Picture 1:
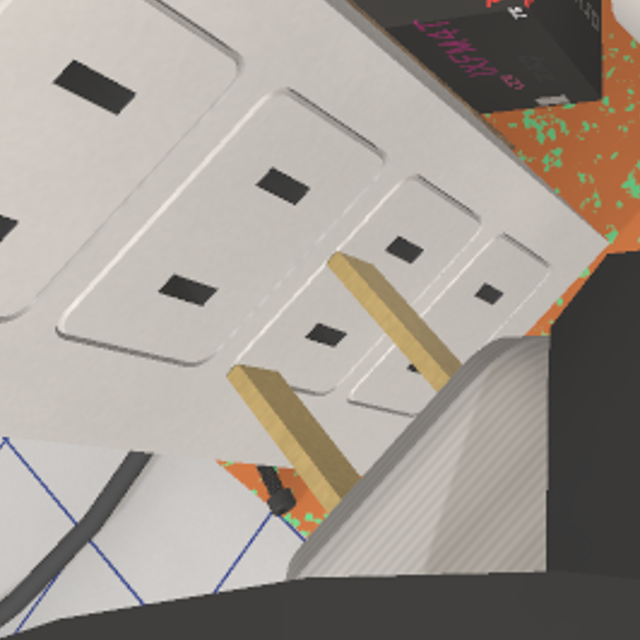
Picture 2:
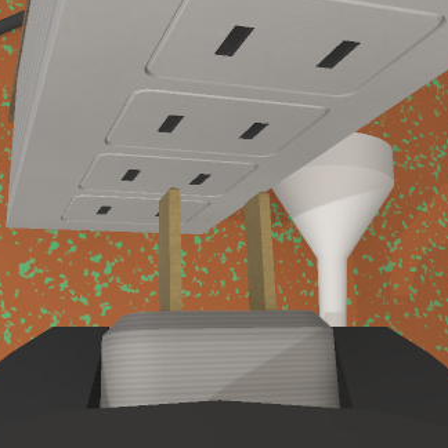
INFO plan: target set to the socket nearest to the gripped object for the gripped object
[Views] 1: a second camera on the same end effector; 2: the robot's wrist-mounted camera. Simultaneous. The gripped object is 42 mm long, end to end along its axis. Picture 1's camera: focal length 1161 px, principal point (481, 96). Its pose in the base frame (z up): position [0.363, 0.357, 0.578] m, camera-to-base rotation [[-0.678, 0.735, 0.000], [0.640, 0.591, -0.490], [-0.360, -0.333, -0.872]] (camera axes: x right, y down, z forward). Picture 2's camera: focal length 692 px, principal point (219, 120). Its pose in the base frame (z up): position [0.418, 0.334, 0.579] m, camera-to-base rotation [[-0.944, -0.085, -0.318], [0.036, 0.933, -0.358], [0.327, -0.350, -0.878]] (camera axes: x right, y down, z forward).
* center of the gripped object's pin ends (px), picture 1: (299, 316)
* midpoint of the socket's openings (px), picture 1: (236, 238)
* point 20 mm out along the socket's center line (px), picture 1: (367, 398)
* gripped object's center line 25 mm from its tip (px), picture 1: (485, 543)
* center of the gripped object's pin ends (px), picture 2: (213, 195)
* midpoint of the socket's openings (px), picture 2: (212, 127)
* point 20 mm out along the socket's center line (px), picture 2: (217, 266)
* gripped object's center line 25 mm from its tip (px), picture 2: (219, 385)
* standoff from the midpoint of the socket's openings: 10.0 mm
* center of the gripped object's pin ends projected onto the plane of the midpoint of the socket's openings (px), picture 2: (211, 128)
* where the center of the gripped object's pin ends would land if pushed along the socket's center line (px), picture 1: (236, 240)
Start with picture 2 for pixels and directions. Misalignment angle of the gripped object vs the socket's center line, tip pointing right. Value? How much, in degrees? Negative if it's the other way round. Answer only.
0
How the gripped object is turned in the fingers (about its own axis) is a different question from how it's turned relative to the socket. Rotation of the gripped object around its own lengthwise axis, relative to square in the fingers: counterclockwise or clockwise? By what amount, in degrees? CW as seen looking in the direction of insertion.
clockwise, 17°
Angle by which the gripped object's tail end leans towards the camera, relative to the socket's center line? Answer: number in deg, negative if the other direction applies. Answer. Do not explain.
0
